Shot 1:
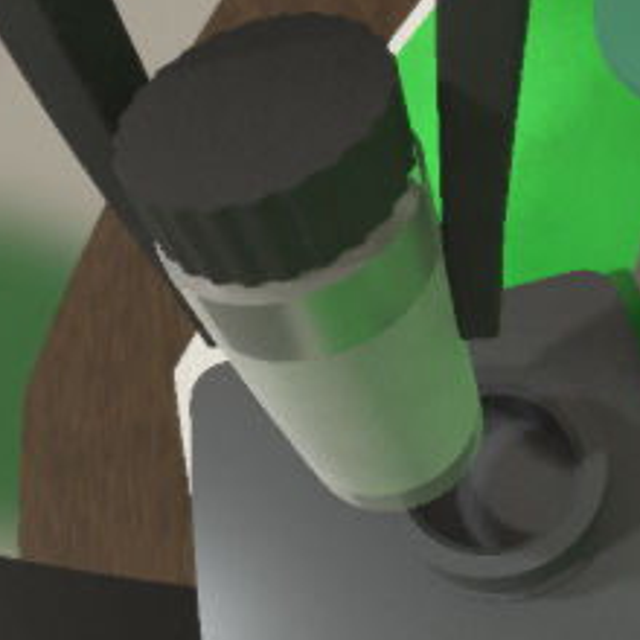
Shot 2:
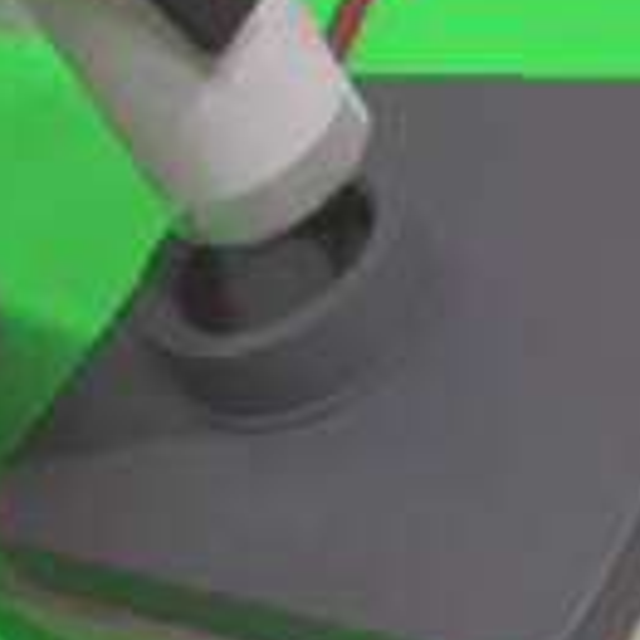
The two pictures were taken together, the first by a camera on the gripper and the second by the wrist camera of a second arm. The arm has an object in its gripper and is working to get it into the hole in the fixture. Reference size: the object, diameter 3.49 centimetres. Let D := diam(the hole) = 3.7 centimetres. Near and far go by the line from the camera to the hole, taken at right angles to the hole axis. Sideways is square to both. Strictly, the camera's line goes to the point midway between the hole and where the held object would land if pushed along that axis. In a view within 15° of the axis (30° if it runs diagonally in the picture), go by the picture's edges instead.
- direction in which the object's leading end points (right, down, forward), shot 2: [0.53, 0.71, 0.46]
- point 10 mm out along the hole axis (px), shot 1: (483, 446)
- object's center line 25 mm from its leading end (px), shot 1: (364, 366)
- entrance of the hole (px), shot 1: (489, 465)
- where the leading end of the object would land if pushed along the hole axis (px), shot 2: (329, 266)
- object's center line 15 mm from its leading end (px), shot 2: (228, 104)
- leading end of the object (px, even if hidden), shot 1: (395, 430)
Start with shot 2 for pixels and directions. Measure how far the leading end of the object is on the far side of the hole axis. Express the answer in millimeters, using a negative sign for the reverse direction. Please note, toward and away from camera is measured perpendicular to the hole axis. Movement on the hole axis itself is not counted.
-14.3
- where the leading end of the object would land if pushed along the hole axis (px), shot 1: (417, 469)
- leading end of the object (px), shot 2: (274, 175)
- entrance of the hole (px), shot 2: (267, 245)
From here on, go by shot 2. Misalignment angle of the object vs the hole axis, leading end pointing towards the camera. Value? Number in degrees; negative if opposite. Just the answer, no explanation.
1.8
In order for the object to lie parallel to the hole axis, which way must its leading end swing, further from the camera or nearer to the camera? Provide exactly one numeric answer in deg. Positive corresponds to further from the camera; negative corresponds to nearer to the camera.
1.8
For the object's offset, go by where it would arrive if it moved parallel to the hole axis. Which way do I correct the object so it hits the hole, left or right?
left
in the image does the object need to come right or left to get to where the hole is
left
